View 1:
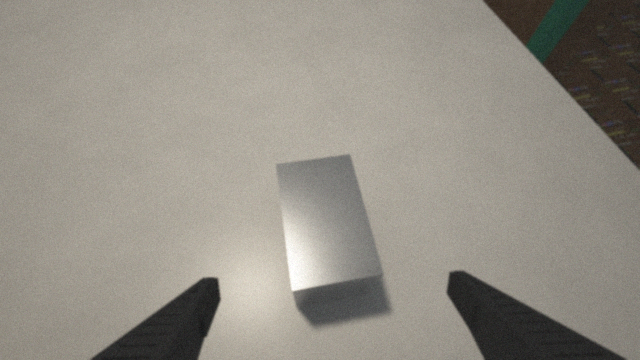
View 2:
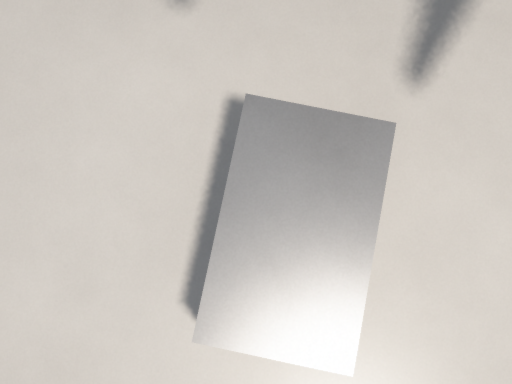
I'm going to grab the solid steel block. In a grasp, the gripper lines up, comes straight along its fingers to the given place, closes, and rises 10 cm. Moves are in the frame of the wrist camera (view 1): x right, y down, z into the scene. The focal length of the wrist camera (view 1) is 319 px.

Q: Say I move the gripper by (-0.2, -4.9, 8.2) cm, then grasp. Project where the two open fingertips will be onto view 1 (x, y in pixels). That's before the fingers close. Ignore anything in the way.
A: (256, 171) and (396, 169)

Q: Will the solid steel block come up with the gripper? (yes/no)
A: no
